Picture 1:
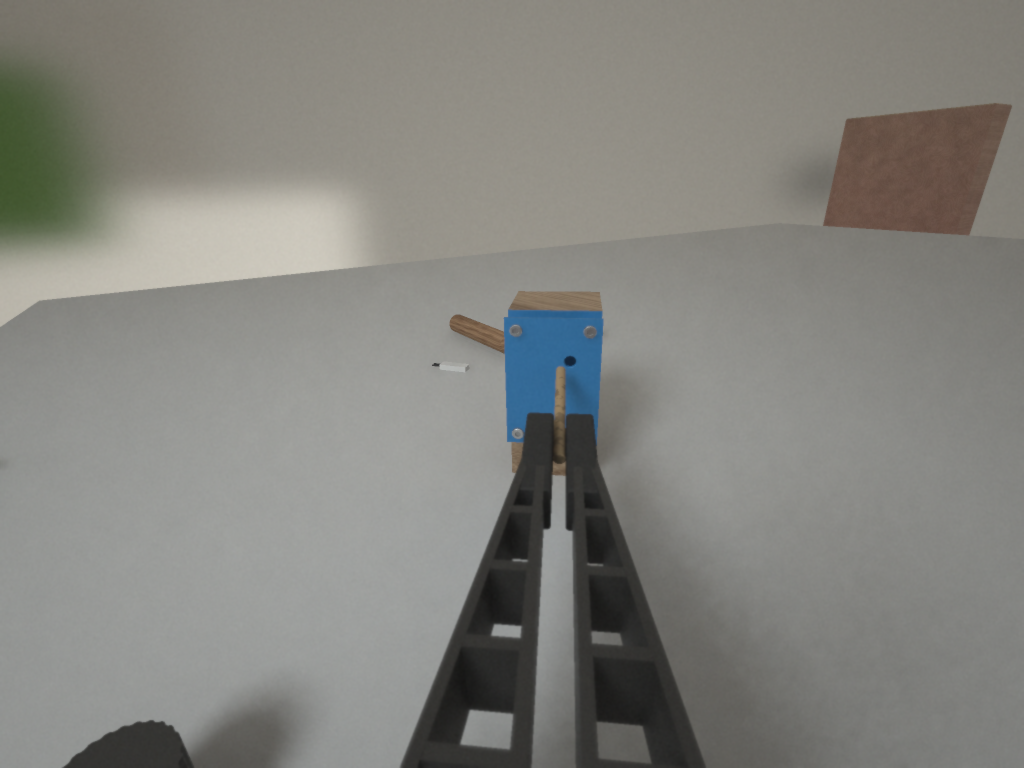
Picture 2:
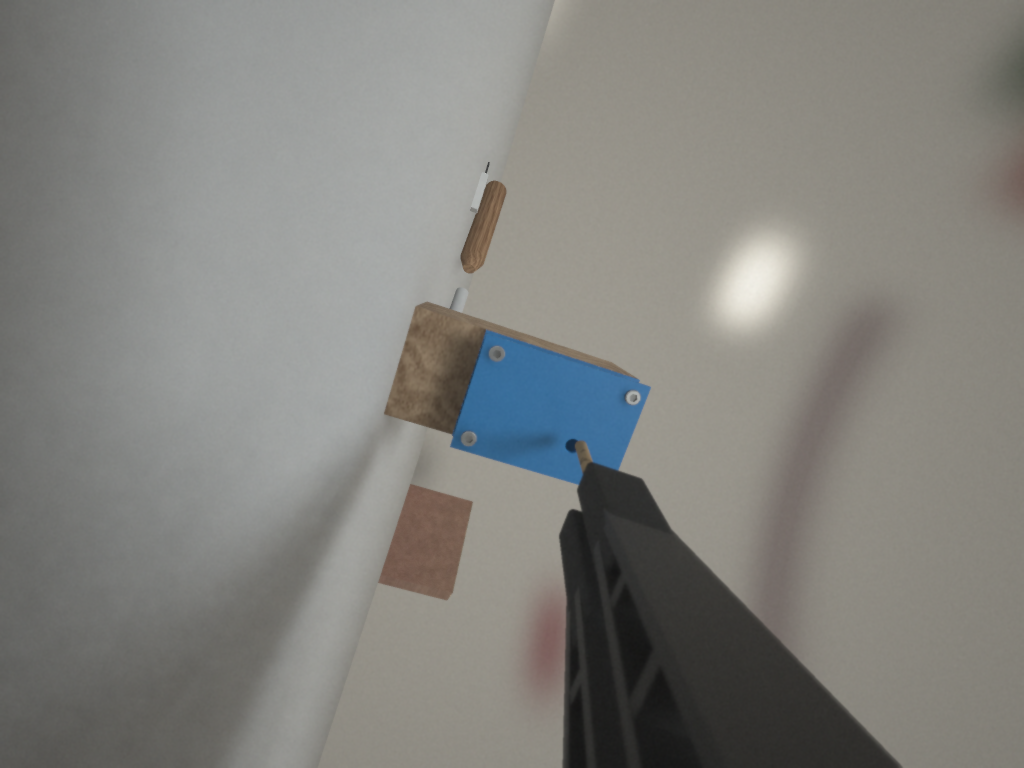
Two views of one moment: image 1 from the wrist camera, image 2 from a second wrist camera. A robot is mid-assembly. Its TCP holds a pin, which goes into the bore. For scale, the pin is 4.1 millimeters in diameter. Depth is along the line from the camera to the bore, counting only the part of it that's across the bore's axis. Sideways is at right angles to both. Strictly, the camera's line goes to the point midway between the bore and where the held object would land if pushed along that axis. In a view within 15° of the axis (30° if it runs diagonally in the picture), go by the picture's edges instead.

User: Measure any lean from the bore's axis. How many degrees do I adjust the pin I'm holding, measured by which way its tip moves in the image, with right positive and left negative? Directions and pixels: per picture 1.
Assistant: 2.3°
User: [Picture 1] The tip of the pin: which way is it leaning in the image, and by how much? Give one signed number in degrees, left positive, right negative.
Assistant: 2.3°
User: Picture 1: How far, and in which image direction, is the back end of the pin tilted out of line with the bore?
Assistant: 2.3° to the right
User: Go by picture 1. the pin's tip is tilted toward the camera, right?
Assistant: yes
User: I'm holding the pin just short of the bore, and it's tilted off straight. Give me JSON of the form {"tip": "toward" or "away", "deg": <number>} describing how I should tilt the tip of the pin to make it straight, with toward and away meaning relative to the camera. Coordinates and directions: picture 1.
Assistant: {"tip": "away", "deg": 4.9}
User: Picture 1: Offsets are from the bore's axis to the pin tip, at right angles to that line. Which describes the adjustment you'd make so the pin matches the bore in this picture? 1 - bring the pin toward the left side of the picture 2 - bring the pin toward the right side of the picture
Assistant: 2
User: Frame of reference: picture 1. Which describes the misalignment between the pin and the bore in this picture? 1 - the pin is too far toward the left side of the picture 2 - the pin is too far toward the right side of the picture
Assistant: 1
